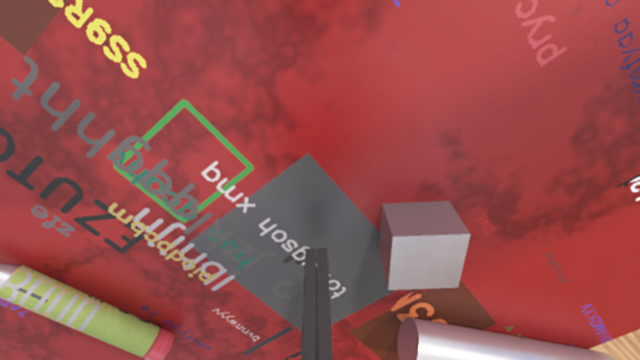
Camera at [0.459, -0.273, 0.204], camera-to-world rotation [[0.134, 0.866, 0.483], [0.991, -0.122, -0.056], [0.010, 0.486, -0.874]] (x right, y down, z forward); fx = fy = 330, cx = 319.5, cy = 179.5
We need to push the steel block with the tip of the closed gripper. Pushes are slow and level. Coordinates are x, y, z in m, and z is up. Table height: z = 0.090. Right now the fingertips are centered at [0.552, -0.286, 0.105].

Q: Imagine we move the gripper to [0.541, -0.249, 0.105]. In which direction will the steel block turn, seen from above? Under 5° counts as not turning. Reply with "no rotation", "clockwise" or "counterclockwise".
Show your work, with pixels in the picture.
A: The push goes from [316, 265] to [410, 232].
In the picture, it goes mostly right.
The center of mass is at [419, 244]. Projected to the push's height, it's at [422, 251].
The push's line passes above the center of mass.
Pushing right, above the center of mass, turns it clockwise.
Answer: clockwise

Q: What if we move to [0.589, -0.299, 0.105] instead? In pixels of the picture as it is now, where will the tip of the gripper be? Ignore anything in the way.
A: [299, 329]

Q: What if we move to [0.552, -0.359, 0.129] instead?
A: [109, 337]
